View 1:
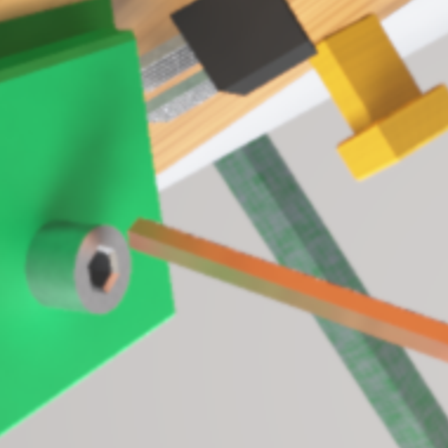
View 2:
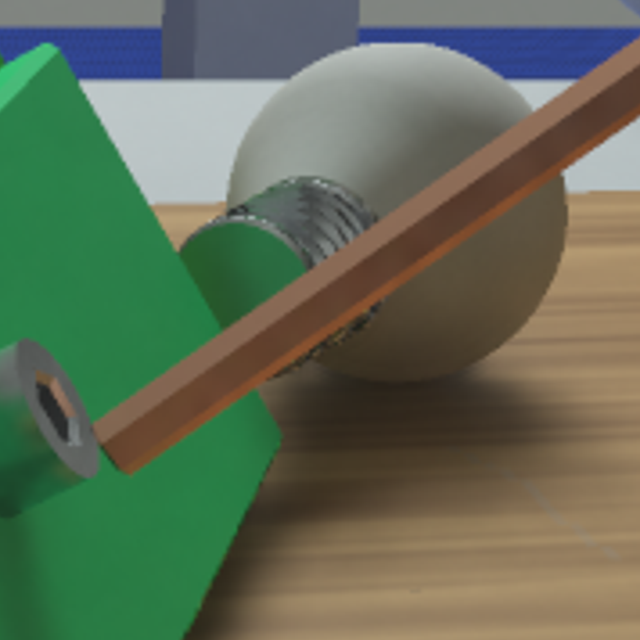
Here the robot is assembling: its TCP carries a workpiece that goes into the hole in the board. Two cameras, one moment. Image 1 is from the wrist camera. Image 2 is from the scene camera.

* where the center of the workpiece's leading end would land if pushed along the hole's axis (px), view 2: (72, 470)
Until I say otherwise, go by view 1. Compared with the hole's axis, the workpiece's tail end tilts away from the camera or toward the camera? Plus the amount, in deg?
toward, 8 deg
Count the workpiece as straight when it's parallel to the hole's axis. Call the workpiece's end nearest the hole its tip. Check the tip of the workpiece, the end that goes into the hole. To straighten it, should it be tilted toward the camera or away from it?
Toward the camera
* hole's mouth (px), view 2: (57, 408)
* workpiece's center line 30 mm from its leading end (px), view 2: (582, 117)
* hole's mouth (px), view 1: (103, 269)
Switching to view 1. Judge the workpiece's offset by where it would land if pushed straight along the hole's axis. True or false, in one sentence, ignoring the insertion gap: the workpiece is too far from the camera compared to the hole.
True, it is too far from the camera.
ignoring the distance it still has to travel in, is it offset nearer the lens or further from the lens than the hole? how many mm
further from the lens, 1.5 mm
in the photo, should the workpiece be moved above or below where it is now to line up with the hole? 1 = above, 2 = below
2
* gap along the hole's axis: 2.2 mm
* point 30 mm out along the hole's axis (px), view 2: (556, 151)
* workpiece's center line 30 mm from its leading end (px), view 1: (408, 328)
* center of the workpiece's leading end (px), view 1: (138, 233)
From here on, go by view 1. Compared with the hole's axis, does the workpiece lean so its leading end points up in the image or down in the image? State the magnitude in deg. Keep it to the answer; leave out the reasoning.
up, 10 deg
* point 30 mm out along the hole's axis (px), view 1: (406, 308)
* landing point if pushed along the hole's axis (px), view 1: (118, 230)
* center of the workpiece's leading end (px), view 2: (107, 452)
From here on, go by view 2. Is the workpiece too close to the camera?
Yes.
